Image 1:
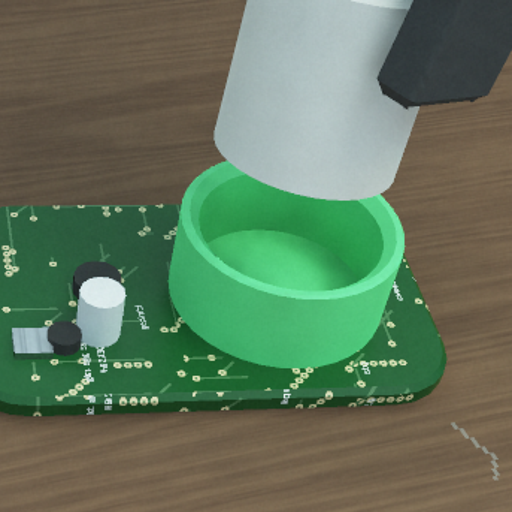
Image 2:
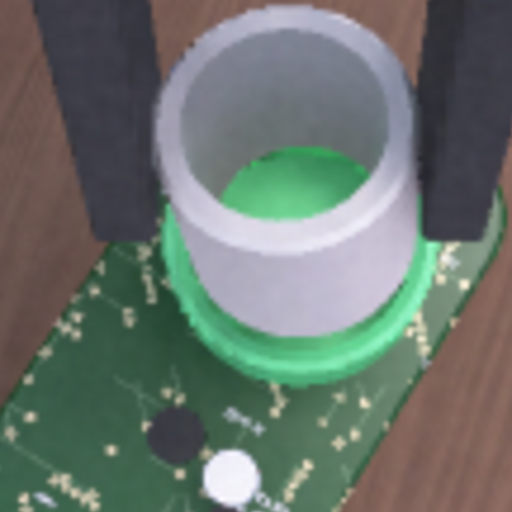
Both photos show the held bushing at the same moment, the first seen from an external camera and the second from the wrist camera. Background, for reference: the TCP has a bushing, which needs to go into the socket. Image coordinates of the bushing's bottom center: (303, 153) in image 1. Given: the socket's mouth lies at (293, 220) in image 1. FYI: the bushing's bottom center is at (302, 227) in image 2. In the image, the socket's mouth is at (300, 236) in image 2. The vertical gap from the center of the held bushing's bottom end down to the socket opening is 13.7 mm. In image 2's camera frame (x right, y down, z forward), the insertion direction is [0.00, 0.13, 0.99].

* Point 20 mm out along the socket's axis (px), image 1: (321, 113)
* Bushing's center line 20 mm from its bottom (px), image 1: (342, 24)
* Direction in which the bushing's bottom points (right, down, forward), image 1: [-0.16, 0.78, 0.61]
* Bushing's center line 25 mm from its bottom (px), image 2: (286, 138)
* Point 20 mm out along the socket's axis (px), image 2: (302, 200)
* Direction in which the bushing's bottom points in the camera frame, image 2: [0.07, 0.29, 0.95]
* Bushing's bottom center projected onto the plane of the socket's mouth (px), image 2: (301, 250)
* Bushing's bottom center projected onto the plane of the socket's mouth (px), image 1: (285, 224)

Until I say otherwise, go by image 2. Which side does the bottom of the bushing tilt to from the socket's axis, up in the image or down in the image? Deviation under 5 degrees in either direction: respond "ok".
Down

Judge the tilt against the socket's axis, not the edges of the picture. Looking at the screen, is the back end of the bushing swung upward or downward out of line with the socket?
upward

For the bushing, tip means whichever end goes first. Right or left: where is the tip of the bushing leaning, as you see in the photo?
right

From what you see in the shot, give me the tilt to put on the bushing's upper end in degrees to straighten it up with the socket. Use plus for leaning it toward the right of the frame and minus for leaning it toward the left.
4°

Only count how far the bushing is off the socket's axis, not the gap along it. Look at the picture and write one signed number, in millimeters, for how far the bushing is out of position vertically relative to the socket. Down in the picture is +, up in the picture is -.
+2 mm

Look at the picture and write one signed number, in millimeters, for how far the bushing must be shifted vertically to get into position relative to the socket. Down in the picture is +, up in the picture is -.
-2 mm

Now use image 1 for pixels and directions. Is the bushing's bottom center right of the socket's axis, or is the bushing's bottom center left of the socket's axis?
Left

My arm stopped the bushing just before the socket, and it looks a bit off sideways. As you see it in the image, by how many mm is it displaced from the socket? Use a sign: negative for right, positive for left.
+1 mm
